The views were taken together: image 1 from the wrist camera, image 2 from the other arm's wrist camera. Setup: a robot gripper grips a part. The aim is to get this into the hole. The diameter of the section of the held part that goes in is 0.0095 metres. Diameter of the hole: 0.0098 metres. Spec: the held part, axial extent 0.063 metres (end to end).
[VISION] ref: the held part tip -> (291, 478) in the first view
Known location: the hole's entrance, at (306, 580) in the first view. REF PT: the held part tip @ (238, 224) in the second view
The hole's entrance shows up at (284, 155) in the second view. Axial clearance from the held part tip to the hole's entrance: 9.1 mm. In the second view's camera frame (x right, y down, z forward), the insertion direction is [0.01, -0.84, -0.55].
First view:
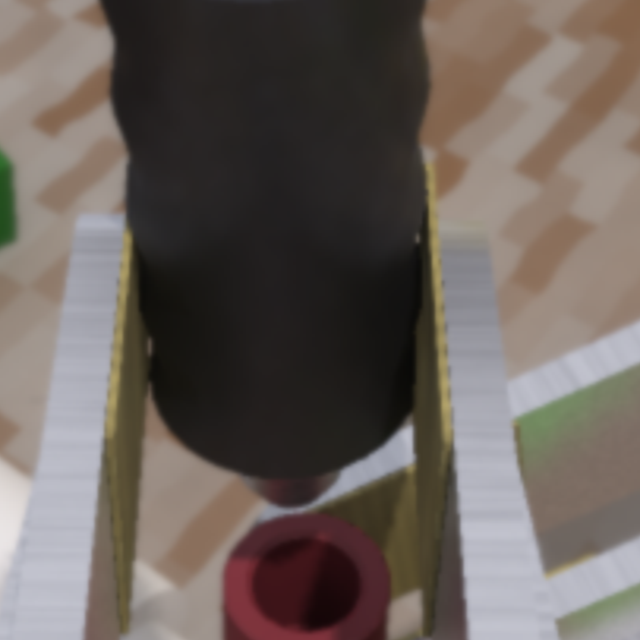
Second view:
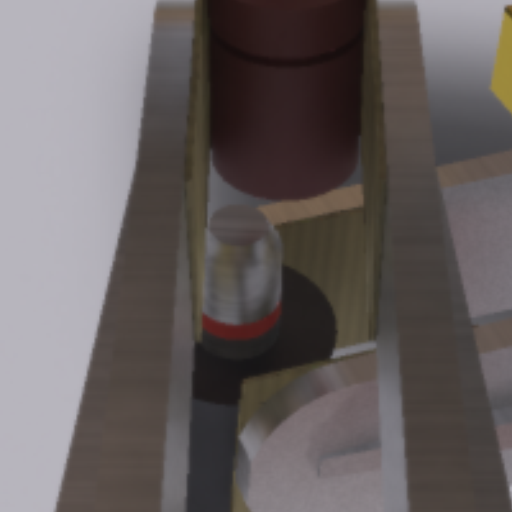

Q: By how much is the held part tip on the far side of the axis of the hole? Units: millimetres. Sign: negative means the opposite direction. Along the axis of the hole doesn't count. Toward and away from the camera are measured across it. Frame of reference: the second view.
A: -0.3

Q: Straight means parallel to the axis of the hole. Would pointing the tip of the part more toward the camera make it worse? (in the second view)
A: Yes

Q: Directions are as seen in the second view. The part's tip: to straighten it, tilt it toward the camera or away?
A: Away, by 2°.

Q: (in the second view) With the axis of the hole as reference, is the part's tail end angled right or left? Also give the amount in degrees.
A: 1° left
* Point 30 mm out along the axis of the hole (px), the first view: (313, 370)
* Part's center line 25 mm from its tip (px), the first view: (281, 291)
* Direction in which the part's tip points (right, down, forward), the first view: [0.04, 0.66, 0.75]
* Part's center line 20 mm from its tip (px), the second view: (236, 355)
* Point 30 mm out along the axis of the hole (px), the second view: (282, 364)
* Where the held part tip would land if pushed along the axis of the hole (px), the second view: (237, 157)
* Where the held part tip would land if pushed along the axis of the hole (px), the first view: (290, 537)

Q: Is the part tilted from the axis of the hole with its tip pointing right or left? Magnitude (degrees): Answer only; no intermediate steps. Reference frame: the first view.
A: 3° right
